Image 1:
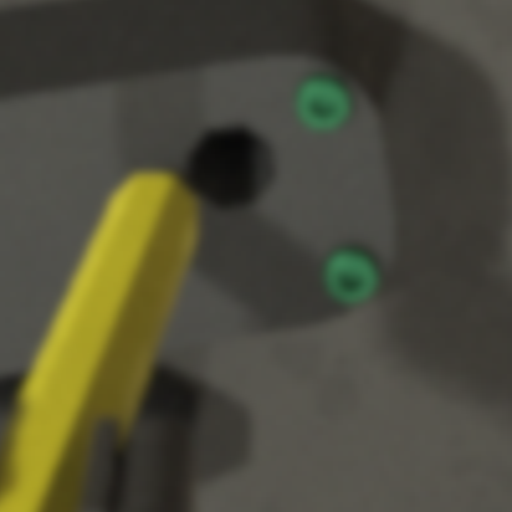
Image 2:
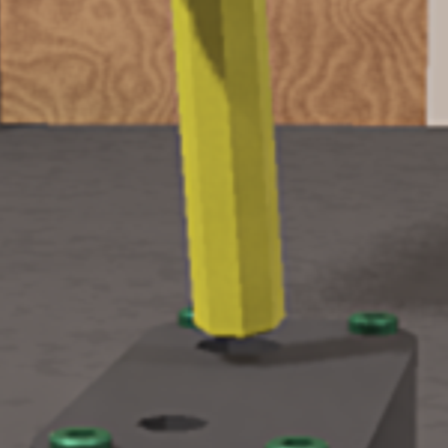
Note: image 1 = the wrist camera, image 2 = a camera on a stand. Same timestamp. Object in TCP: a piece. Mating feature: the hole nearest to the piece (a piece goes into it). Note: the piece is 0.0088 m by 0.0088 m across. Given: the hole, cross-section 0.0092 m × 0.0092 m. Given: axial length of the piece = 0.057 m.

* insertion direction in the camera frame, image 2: [-0.01, 0.99, 0.13]
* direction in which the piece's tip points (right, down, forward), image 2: [0.05, 0.96, 0.29]
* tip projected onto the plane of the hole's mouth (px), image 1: [159, 192]
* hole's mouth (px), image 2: [238, 345]
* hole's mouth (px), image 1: [231, 167]
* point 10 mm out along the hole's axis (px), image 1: [232, 216]

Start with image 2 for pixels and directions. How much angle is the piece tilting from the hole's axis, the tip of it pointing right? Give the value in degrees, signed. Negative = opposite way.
4
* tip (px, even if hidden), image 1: [157, 211]
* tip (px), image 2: [240, 325]
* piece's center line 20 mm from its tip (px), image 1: [113, 320]
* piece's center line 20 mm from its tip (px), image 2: [228, 144]
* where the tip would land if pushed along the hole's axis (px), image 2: [240, 361]

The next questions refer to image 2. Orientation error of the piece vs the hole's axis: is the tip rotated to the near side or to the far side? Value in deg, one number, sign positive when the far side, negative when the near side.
9

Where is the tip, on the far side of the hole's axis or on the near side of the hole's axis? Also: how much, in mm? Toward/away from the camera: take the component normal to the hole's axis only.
8.2 mm to the near side

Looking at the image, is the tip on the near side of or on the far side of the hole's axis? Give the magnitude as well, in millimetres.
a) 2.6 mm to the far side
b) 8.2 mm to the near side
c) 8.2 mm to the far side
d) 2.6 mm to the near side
b
